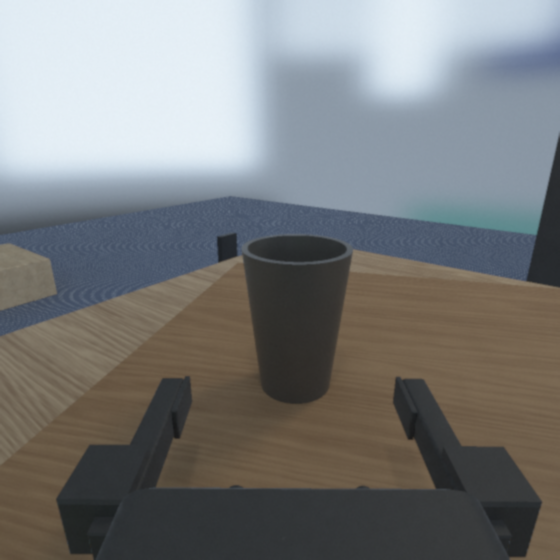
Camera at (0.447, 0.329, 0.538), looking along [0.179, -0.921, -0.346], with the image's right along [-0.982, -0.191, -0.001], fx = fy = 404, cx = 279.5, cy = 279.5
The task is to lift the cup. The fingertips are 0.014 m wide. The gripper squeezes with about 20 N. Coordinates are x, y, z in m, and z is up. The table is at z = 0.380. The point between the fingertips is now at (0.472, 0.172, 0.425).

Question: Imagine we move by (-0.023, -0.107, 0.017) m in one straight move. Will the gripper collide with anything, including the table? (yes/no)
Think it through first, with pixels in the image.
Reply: Path of the gripper's tip: (292, 388) to (351, 280)
Height above the table: 0.045 m to 0.062 m
After 0.066 m, a finger hits the cup at (252, 304).
Answer: yes

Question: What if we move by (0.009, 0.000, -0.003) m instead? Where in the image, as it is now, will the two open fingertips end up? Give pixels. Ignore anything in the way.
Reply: (175, 392) and (374, 393)

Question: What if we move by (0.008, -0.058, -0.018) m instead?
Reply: (218, 355) and (370, 356)
